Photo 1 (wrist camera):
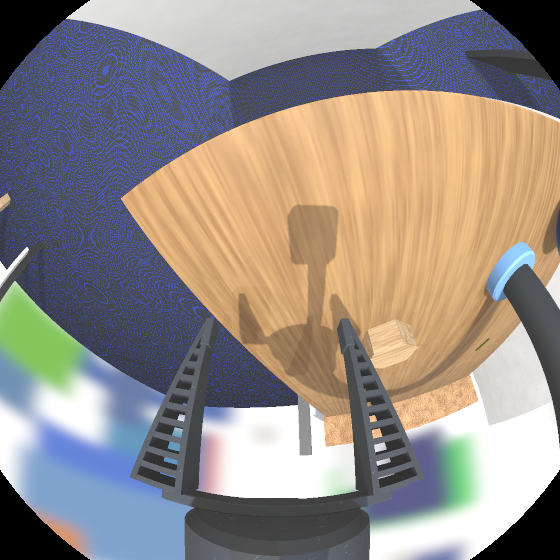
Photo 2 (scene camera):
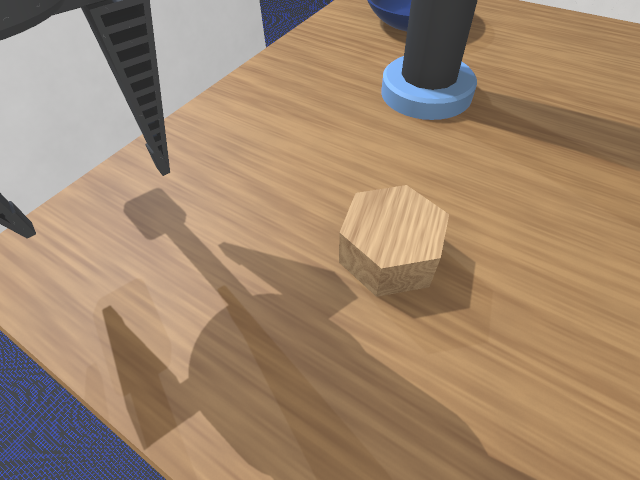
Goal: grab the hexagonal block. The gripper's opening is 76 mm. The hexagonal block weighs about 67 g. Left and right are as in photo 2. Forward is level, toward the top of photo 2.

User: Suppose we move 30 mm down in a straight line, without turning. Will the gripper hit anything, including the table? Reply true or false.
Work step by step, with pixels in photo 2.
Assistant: Path of the gripper's tip: (100, 198) to (121, 229)
Height above the table: 54 mm to 24 mm
Nothing is in the way.
Answer: false
